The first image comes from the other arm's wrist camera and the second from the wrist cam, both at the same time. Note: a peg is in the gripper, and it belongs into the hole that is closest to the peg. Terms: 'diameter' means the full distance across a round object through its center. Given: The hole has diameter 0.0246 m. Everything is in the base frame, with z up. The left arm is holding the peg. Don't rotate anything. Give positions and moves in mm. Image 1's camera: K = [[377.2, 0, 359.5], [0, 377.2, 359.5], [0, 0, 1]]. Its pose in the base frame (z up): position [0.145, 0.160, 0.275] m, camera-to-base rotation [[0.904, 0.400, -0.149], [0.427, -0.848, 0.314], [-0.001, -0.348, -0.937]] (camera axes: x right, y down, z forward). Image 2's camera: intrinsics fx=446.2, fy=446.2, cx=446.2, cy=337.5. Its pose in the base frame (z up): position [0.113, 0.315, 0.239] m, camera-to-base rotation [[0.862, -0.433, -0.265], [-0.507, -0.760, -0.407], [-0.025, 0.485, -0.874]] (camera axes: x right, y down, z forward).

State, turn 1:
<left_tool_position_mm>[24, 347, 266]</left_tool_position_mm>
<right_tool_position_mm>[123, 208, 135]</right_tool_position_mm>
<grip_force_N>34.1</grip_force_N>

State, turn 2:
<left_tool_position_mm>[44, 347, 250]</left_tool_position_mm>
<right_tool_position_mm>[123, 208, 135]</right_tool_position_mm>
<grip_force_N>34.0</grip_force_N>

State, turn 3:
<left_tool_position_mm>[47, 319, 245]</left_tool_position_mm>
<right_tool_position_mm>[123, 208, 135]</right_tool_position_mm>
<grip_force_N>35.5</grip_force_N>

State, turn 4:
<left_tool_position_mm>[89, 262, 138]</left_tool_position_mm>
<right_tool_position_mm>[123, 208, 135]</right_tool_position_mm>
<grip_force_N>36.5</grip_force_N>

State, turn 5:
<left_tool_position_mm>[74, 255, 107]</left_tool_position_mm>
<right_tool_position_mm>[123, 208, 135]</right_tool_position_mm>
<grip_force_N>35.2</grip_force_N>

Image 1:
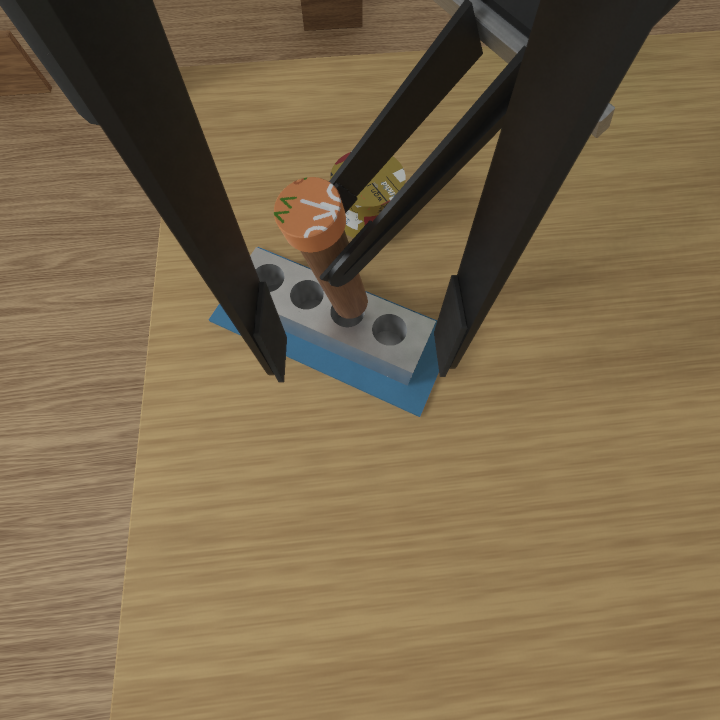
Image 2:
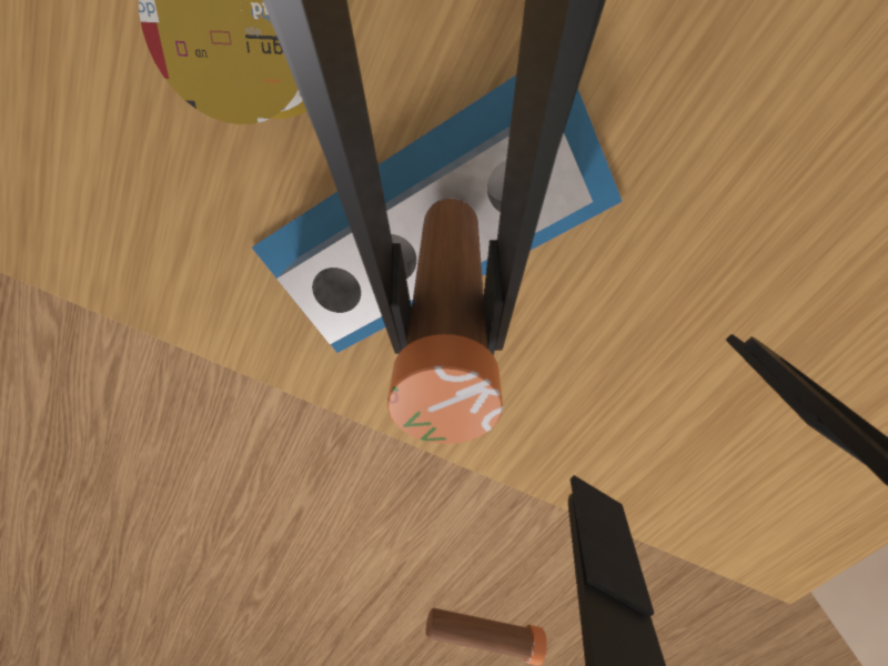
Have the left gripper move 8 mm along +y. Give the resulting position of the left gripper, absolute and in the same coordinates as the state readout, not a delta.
[74, 263, 107]
